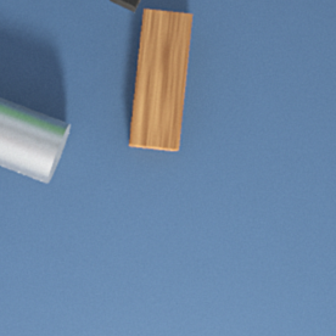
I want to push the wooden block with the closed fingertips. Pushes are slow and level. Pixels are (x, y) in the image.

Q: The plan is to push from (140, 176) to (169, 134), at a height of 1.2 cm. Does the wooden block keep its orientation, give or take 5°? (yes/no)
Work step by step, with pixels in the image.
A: In the image, it goes mostly up.
The center of mass is at (160, 81).
The push's line passes right of the center of mass.
Pushing up, right of the center of mass, turns it counterclockwise.
Answer: no
